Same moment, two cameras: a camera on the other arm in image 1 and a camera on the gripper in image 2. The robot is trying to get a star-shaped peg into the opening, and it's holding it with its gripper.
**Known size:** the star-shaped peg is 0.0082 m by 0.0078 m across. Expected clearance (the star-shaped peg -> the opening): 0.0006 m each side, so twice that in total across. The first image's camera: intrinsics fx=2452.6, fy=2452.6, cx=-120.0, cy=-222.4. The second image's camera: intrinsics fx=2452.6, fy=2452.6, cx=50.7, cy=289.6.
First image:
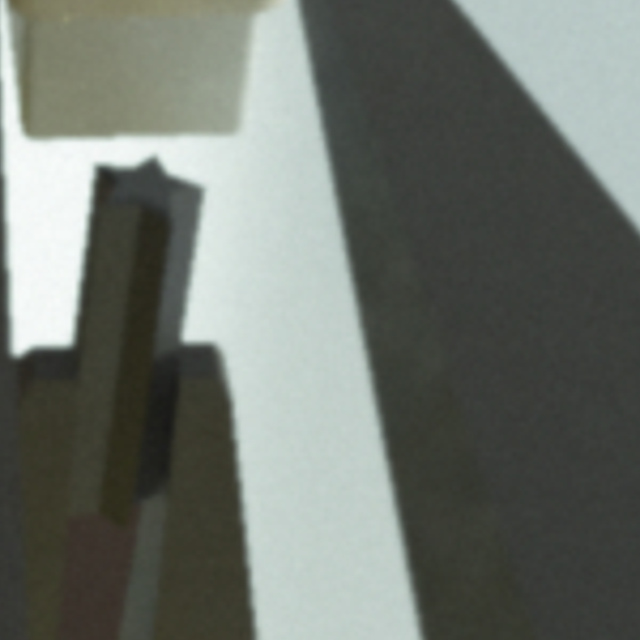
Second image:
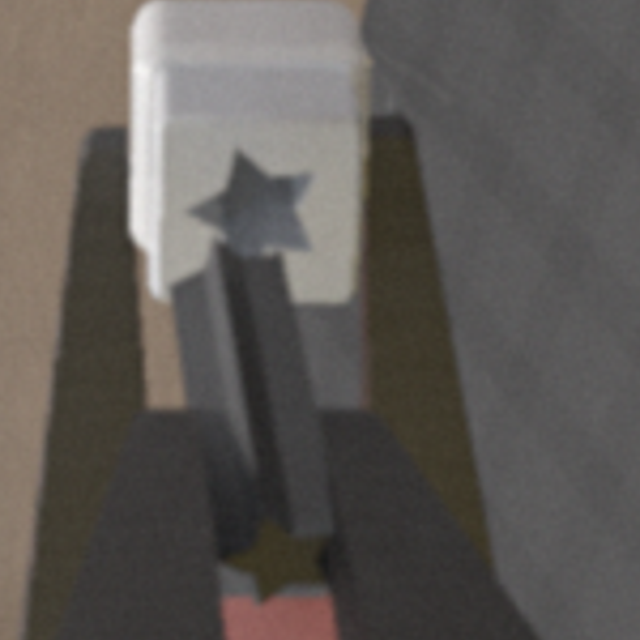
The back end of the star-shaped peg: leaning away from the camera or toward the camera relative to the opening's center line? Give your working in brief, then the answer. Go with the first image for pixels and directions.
Tip at (146, 181)
20 mm back along its center line: (116, 400)
If it were straight, that would be at (129, 359)
The difference has a component of 46.6 px toward the camera
At about 10.8 px/mm, that's 46.6 / 10.8 = 4.3 mm
Its back end leans asin(4.3 / 20) = 12° that way, so its tip points away from the camera
So: toward
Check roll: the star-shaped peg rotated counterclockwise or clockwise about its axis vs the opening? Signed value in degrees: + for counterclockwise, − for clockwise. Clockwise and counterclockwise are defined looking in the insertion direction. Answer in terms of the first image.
0
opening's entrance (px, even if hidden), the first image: (121, 63)
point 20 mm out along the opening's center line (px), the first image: (105, 256)
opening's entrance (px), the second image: (256, 212)
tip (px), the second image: (229, 280)
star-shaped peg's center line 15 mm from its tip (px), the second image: (254, 412)
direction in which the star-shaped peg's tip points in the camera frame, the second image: [-0.04, -0.57, 0.82]
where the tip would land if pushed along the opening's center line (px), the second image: (224, 222)
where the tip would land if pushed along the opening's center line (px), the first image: (157, 71)
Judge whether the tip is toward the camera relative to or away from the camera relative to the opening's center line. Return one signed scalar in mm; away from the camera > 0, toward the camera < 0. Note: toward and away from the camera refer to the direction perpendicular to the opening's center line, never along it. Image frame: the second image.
0.5
